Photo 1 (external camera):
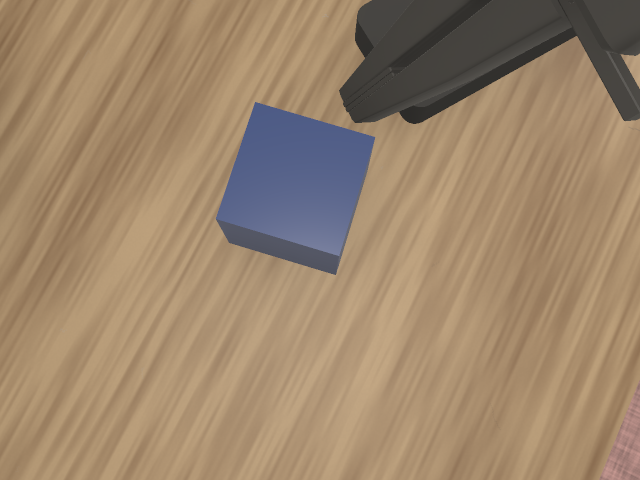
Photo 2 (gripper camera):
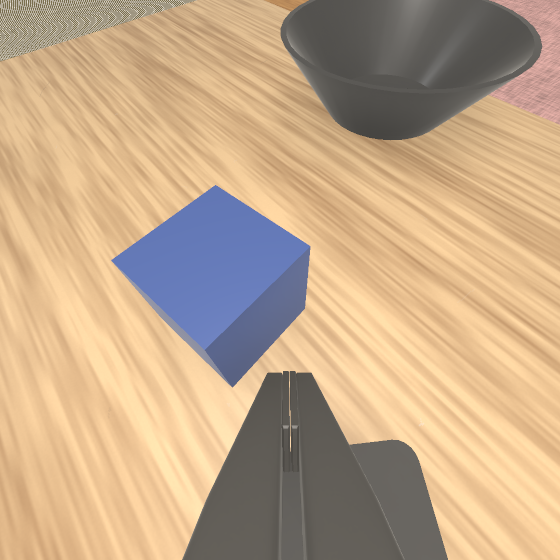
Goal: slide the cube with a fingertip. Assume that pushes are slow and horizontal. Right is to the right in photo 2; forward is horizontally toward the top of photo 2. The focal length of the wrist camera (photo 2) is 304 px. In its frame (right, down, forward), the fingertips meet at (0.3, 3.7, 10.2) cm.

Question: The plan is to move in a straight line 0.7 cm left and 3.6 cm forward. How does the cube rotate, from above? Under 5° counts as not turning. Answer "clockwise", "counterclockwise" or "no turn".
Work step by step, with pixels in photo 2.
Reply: The push goes from (289, 389) to (271, 295).
In photo 2, it goes mostly up.
The center of mass is at (224, 288). Projected to the push's height, it's at (227, 297).
The push's line passes right of the center of mass.
Pushing up, right of the center of mass, turns it counterclockwise.
Answer: counterclockwise

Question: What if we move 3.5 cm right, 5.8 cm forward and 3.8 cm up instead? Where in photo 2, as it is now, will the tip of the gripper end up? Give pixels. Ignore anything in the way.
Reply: (393, 178)

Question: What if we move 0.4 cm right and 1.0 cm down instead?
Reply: (300, 395)

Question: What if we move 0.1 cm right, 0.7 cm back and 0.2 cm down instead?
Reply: (291, 412)
